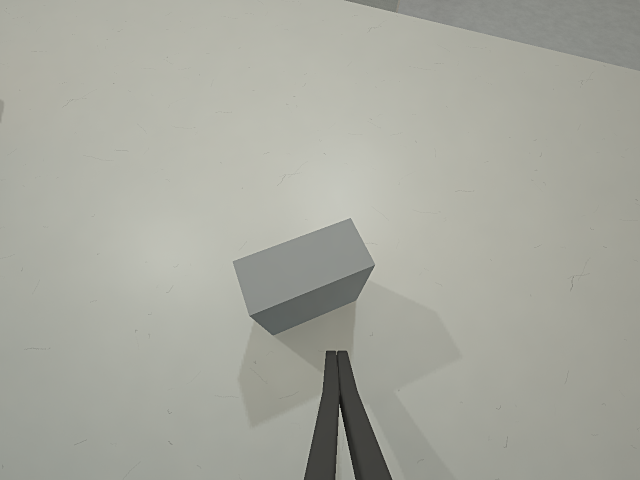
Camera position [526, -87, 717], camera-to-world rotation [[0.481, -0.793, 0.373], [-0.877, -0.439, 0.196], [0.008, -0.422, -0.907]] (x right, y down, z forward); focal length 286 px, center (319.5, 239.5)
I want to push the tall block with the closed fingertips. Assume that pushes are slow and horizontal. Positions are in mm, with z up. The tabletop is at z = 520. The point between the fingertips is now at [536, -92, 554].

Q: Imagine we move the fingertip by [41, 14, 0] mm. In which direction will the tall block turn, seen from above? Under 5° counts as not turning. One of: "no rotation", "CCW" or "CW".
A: CCW

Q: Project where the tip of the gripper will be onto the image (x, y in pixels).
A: [346, 280]

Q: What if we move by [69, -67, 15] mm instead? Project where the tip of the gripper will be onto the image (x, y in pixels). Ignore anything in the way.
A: [511, 299]

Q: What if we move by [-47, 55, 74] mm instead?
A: [90, 406]

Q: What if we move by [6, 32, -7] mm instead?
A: [291, 321]

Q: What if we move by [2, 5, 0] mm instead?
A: [330, 351]

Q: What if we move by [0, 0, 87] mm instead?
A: [357, 343]
